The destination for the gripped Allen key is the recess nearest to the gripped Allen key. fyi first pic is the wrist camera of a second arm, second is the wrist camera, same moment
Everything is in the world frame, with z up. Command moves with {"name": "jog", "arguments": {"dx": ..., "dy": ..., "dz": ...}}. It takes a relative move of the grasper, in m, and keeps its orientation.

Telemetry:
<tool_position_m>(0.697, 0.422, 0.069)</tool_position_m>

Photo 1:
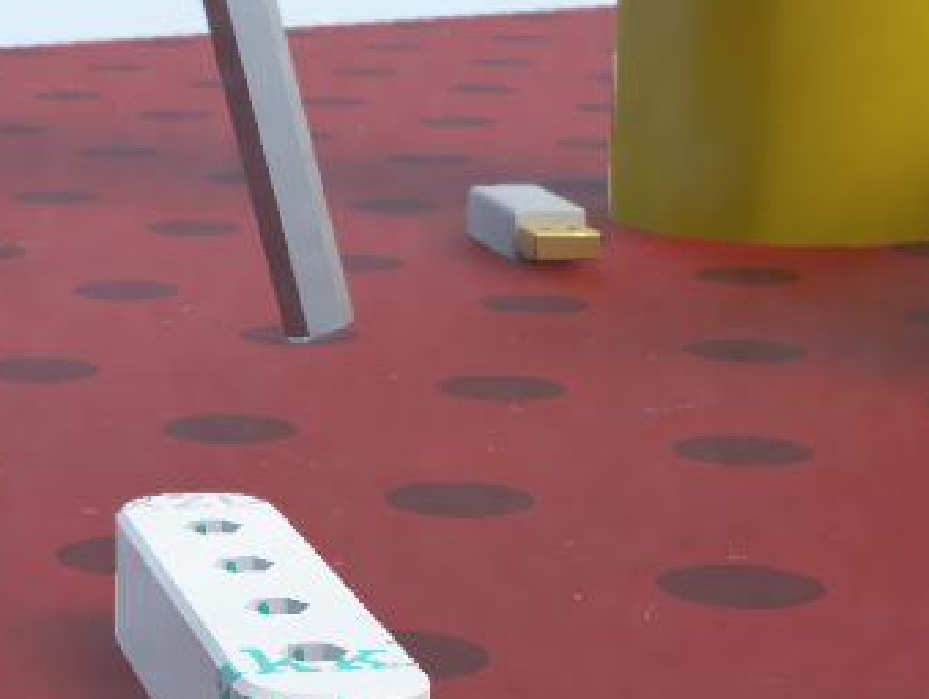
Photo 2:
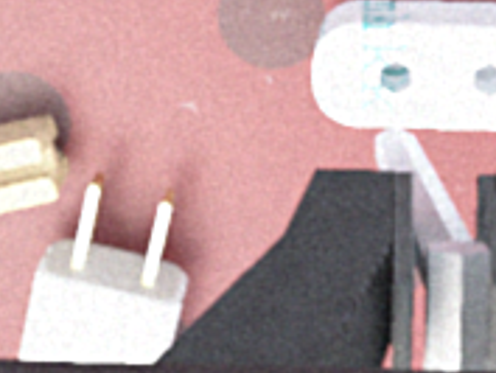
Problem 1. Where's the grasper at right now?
(0.697, 0.422, 0.069)
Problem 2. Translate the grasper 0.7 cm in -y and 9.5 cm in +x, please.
{"name": "jog", "arguments": {"dx": 0.095, "dy": -0.007, "dz": 0.000}}
